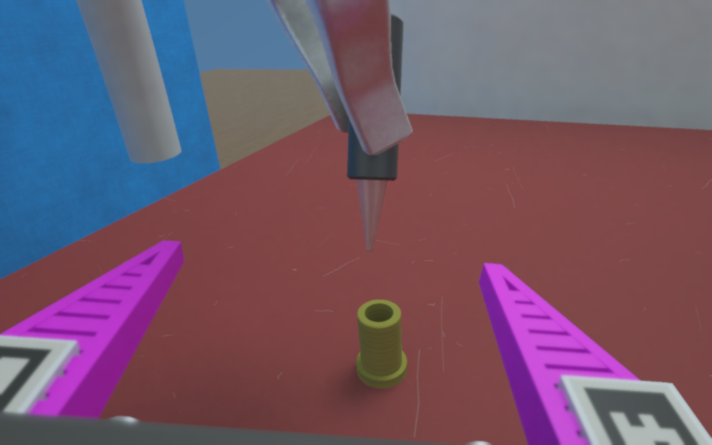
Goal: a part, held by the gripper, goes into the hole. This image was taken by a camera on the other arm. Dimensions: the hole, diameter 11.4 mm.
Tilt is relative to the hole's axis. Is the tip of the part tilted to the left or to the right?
The tip is tilted to the left.
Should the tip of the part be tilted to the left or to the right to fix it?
The tip should be tilted to the right.
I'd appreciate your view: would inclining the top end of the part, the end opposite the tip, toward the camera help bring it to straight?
Yes
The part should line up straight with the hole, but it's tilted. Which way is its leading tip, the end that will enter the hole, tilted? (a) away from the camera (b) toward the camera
b
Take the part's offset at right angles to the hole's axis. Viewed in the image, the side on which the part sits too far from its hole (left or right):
Left
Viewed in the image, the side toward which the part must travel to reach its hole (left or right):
Right
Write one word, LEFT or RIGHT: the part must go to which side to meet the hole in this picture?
RIGHT
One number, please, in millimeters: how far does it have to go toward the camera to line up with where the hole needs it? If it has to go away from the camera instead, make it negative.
-5.4 mm
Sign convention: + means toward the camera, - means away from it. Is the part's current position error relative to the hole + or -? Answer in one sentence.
The error is +.
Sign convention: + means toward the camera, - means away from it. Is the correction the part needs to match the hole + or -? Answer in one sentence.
The correction is -.
